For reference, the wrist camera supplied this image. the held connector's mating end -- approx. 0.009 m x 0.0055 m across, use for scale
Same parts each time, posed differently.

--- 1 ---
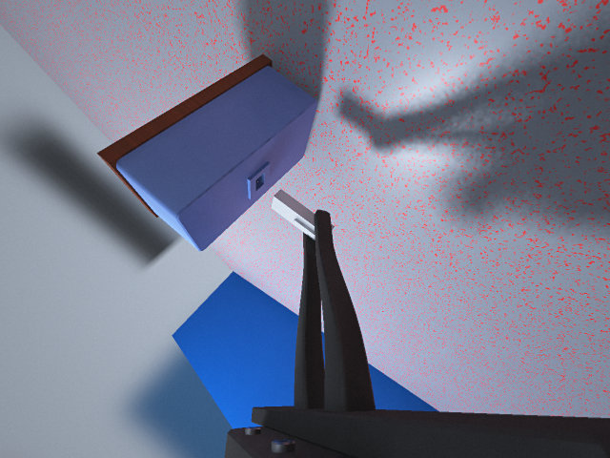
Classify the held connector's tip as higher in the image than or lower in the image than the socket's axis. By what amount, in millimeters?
Lower, 1.3 mm

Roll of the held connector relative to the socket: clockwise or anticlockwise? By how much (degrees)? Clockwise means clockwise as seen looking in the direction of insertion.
Clockwise, 8.0°

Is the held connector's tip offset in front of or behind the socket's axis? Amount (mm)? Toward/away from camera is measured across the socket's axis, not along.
In front, 0.3 mm

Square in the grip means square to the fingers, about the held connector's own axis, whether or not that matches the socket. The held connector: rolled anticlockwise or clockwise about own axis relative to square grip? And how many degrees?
Anticlockwise, 7.9°

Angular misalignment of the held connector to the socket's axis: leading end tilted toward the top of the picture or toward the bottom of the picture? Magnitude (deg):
Down, 1.9°

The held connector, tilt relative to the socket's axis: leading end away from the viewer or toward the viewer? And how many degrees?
Away, 0.4°

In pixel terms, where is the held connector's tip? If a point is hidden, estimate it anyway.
(275, 198)

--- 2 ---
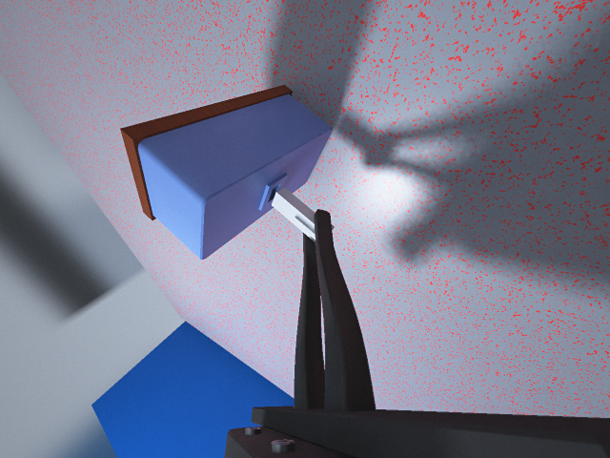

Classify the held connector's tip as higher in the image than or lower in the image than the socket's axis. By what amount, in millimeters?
0.0 mm

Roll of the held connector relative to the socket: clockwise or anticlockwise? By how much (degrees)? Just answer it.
0.0°

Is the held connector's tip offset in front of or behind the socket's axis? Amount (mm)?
0.0 mm

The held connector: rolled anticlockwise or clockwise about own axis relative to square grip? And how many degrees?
0.0°

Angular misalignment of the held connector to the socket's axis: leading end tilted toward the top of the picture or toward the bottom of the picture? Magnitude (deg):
0.0°

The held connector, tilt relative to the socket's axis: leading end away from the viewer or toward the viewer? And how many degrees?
0.0°

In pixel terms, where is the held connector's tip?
(277, 195)

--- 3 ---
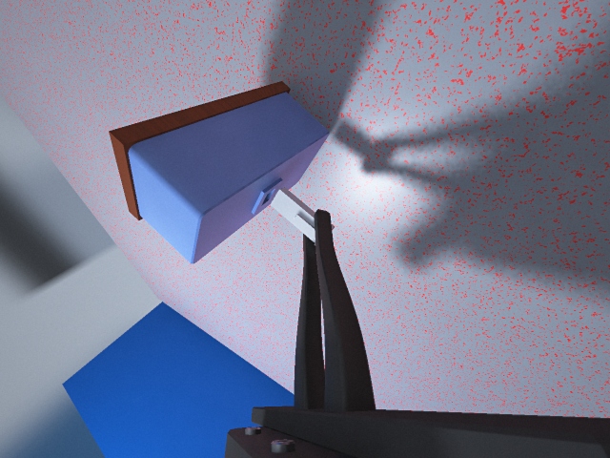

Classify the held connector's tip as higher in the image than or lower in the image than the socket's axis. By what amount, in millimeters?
Higher, 3.4 mm

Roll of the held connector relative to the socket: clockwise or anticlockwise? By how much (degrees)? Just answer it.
Clockwise, 21.8°

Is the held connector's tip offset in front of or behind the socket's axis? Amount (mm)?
Behind, 1.5 mm

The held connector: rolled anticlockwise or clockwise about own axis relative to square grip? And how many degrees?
Clockwise, 21.8°

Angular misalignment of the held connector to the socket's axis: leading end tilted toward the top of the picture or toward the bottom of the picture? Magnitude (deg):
Down, 2.9°

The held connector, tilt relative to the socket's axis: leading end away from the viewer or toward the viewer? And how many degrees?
Away, 6.1°

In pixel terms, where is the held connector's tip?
(277, 195)

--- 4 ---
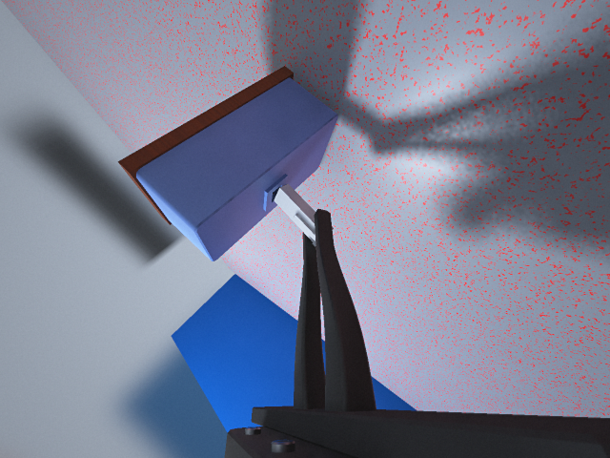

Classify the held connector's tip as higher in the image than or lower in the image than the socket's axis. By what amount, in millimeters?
Higher, 2.0 mm

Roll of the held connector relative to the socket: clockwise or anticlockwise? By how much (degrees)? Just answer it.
Clockwise, 17.1°

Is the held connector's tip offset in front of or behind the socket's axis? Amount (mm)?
Behind, 0.9 mm

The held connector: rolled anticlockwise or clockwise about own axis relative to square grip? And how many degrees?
Clockwise, 2.0°

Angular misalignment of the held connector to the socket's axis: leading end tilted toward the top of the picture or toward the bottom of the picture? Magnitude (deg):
Up, 5.5°

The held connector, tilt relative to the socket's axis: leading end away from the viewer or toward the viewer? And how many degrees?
Away, 2.7°

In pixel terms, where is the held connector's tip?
(280, 191)

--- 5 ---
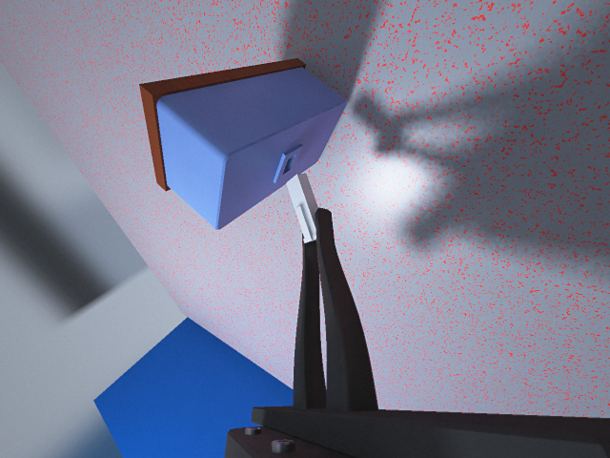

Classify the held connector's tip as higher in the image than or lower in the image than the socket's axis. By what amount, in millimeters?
Lower, 2.5 mm

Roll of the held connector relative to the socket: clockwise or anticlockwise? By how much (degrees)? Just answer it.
Clockwise, 4.1°

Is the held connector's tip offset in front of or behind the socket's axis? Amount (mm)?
Behind, 0.8 mm

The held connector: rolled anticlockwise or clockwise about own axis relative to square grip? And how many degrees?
Clockwise, 8.3°

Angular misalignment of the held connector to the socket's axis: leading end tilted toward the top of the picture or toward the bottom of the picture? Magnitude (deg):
Up, 30.2°

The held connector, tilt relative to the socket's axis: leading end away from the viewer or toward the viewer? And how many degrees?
Away, 5.8°

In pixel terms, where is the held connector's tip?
(295, 177)

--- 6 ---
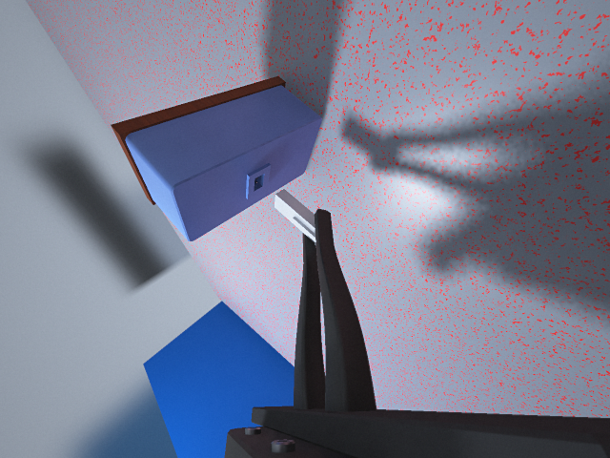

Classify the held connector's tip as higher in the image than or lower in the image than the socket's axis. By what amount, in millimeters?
Higher, 1.4 mm

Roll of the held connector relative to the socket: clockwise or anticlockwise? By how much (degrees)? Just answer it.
Anticlockwise, 0.5°

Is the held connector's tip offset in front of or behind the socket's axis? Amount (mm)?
Behind, 0.9 mm

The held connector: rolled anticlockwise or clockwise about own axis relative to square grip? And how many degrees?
Anticlockwise, 8.1°

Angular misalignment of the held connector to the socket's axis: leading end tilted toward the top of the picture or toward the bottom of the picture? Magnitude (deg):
Down, 2.8°

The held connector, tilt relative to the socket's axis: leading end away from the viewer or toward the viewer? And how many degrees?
Away, 4.5°

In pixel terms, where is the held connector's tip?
(278, 197)

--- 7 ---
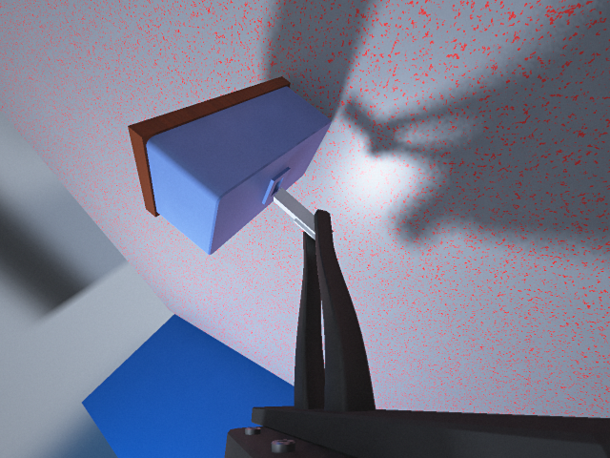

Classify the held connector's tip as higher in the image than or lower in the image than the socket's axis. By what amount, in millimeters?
Lower, 2.5 mm

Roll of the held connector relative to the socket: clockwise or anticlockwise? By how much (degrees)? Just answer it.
Anticlockwise, 30.6°

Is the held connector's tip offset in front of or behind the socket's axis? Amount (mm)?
In front, 5.1 mm

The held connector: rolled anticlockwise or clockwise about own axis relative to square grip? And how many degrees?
Anticlockwise, 30.7°

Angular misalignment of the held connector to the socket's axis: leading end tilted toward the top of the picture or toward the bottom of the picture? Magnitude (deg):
Up, 2.4°

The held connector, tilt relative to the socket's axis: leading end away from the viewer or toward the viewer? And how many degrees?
Toward, 3.2°

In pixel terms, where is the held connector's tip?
(277, 194)

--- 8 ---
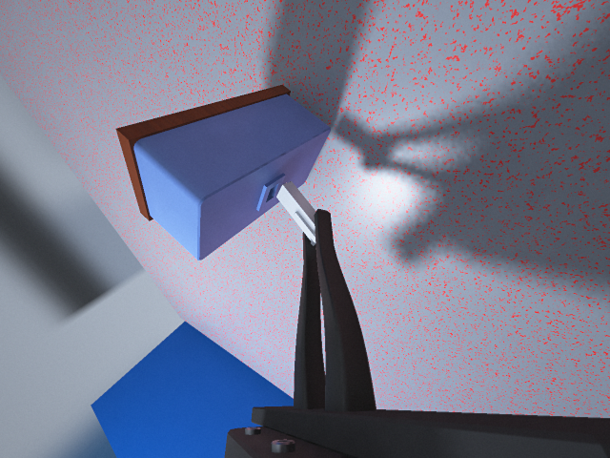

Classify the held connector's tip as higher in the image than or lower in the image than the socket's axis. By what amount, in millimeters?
Higher, 5.1 mm

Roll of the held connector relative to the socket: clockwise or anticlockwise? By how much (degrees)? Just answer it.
0.0°

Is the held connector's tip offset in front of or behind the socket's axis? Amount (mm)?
Behind, 2.0 mm

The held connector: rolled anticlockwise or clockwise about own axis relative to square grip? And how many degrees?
Clockwise, 0.4°

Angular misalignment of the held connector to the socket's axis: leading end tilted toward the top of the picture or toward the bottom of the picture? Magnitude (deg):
Up, 11.1°

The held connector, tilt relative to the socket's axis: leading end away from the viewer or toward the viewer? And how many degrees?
Away, 5.0°

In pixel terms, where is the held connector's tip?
(283, 188)
